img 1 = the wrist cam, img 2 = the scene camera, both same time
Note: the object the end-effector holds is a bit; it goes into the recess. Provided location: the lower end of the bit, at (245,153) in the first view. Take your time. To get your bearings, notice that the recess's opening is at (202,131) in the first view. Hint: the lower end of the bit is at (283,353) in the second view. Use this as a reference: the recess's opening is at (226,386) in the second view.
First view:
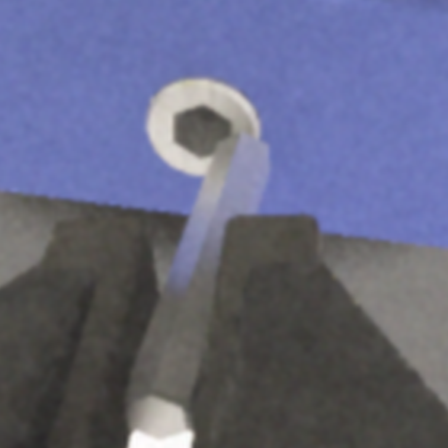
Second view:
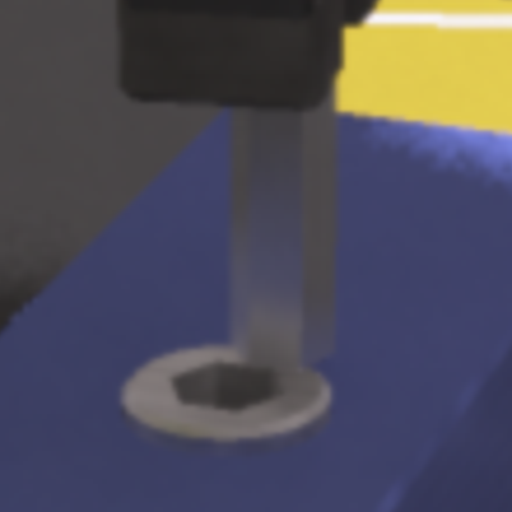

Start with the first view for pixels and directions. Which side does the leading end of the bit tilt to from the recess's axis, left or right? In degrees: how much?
Right, 3°
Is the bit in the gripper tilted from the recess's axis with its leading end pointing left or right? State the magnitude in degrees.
Right, 3°
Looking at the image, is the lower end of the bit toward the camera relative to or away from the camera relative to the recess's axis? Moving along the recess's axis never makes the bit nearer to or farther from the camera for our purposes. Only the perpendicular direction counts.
Away
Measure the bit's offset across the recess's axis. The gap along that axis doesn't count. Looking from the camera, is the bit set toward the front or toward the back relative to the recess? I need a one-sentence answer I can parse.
It is set toward the back.
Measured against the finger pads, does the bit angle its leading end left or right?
Right
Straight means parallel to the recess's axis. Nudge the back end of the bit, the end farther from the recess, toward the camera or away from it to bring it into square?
Toward the camera
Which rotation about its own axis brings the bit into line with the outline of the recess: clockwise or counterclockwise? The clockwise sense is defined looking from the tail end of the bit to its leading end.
Clockwise
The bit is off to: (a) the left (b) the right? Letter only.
b
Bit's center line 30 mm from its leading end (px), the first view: (160,406)
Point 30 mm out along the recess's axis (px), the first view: (127,376)
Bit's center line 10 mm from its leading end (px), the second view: (284,167)
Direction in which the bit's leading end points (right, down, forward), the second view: [-0.04, 0.88, 0.47]
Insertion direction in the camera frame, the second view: [-0.03, 0.91, 0.42]
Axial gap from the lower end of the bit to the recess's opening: 0 mm
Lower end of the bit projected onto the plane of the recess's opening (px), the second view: (283,358)
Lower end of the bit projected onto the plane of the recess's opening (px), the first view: (245,152)
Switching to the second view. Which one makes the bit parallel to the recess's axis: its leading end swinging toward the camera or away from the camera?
Toward
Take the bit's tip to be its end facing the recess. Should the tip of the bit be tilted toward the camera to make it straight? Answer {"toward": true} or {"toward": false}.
{"toward": true}
